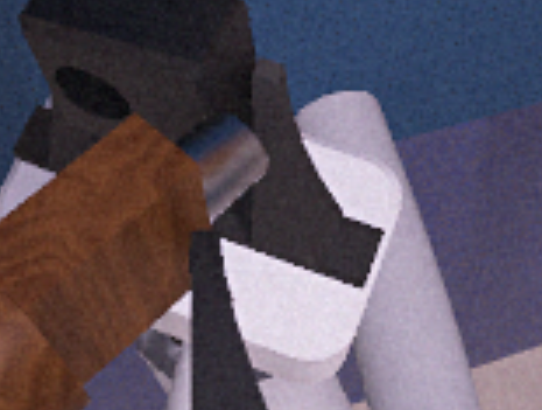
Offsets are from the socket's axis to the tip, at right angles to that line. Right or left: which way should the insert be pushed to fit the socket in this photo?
It should be pushed to the left.
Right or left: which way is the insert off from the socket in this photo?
It's off to the right.
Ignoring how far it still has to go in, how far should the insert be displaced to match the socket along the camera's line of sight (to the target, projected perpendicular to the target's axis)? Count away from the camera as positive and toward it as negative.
+16.4 mm
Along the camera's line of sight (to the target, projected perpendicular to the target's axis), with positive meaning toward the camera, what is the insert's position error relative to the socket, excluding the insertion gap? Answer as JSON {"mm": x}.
{"mm": 16.4}
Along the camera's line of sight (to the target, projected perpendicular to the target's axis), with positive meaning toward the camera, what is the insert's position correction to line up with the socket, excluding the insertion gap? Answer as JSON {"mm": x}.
{"mm": -16.4}
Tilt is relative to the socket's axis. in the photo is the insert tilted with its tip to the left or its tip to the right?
right
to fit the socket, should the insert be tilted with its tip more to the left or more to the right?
left
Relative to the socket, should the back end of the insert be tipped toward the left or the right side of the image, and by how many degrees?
Toward the right side, 21.2 degrees
